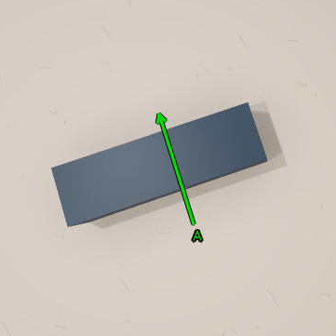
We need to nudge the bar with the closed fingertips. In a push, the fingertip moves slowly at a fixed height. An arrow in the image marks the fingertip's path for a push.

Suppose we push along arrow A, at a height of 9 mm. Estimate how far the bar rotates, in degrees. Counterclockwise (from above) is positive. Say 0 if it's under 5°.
47
